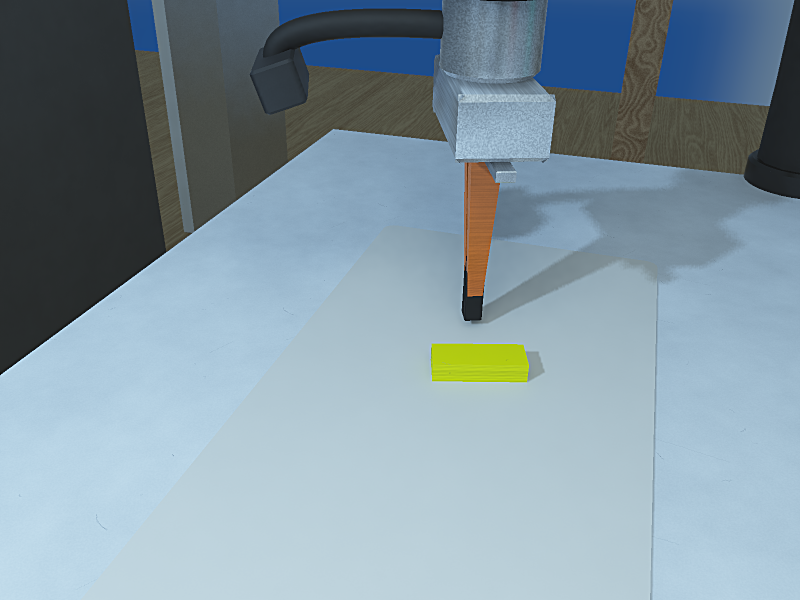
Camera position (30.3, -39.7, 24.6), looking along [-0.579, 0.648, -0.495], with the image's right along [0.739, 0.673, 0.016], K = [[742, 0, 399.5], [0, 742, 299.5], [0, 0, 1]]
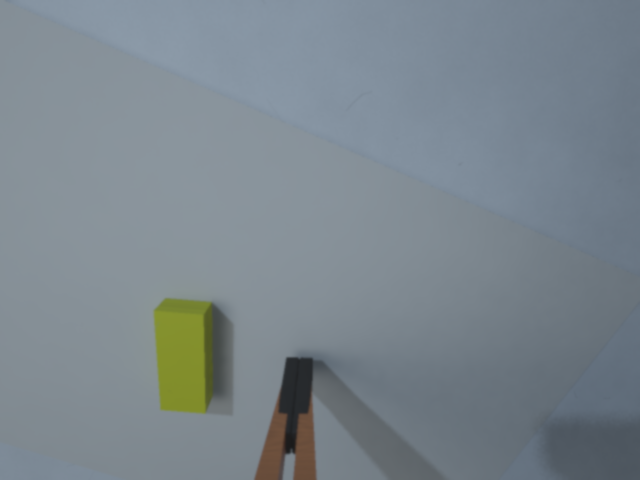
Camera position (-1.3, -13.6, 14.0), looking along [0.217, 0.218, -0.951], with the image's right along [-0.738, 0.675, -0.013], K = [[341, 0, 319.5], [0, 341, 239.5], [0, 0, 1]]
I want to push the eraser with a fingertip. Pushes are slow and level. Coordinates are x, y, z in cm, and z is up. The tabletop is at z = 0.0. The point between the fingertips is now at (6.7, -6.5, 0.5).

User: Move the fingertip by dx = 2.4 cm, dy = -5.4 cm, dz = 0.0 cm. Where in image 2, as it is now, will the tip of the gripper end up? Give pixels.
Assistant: (178, 322)

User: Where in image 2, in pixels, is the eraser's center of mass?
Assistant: (185, 356)

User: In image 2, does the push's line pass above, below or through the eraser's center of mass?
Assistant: Above it

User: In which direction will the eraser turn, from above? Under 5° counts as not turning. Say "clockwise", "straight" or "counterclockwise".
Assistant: counterclockwise
